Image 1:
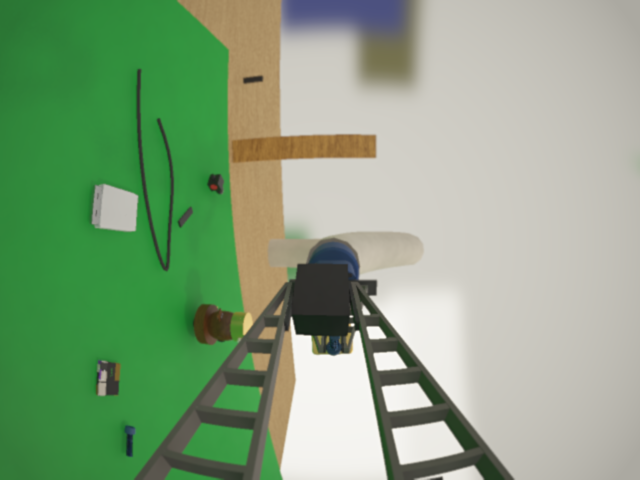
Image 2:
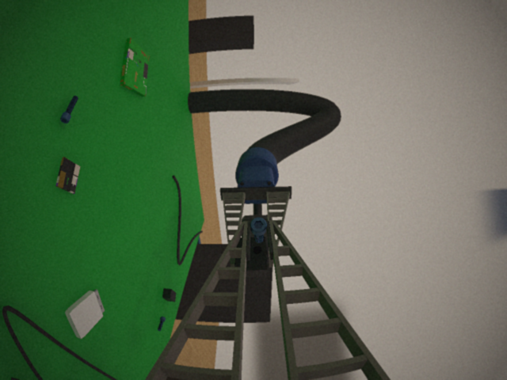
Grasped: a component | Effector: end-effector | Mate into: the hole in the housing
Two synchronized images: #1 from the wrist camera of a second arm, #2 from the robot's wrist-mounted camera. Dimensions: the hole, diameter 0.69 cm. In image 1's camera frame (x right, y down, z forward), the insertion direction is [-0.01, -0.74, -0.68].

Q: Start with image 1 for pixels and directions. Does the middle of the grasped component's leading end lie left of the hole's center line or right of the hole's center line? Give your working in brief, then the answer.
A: Leading end at (334, 335), hole at (331, 315)
Gap along the axis ≈ 24.1 mm
Pushed straight in, it lands at (335, 311)
Its miss has a component of 3.5 px right
Scale that way ≈ 2.13 px/mm
Offset = 3.5 / 2.13 = 1.6 mm
So: Right
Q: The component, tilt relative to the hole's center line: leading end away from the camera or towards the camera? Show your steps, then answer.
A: Leading end at (334, 335)
20 mm back along its center line: (333, 346)
If it were straight, that would be at (333, 350)
The difference has a component of 4.3 px away from the camera
At about 1.46 px/mm, that's 4.3 / 1.46 = 2.9 mm
Its tail end leans asin(2.9 / 20) = 8° that way, so its leading end points towards the camera
So: Towards
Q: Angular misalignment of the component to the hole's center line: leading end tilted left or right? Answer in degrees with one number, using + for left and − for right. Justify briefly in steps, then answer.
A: Leading end at (334, 335)
20 mm back along its center line: (333, 346)
If it were straight, that would be at (333, 350)
The difference has a component of 0.2 px left
At about 1.66 px/mm, that's 0.2 / 1.66 = 0.1 mm
Its tail end leans asin(0.1 / 20) = 0° that way
So: 0
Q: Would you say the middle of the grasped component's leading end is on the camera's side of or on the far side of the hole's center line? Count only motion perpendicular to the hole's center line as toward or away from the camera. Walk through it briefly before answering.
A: Leading end at (334, 335), hole at (331, 315)
Gap along the axis ≈ 24.1 mm
Pushed straight in, it lands at (335, 311)
Its miss has a component of 3.9 px away from the camera
Scale that way ≈ 1.78 px/mm
Offset = 3.9 / 1.78 = 2.2 mm
So: Far side
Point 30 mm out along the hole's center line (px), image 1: (331, 343)
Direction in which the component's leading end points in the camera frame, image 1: [-0.01, -0.63, -0.78]
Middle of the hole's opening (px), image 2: (257, 250)
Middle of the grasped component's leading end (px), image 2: (259, 239)
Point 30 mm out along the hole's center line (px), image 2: (256, 232)
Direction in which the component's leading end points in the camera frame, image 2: [0.03, 0.50, 0.87]
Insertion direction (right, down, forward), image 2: [0.03, 0.62, 0.79]
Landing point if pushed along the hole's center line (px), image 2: (259, 252)
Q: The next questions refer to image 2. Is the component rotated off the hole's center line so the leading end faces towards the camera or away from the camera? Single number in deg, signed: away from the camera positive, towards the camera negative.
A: 8
